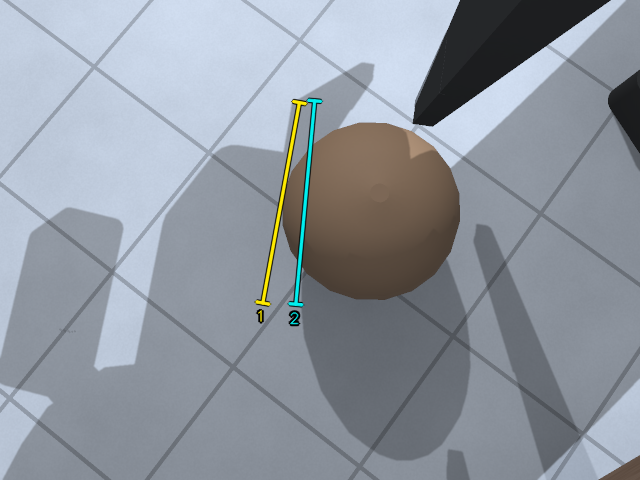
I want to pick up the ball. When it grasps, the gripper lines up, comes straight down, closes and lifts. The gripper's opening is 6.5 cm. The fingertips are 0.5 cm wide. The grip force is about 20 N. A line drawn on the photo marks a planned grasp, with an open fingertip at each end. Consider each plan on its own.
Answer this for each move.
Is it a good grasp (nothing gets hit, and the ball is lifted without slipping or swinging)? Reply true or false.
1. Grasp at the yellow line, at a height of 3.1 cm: false
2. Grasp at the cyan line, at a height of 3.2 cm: false
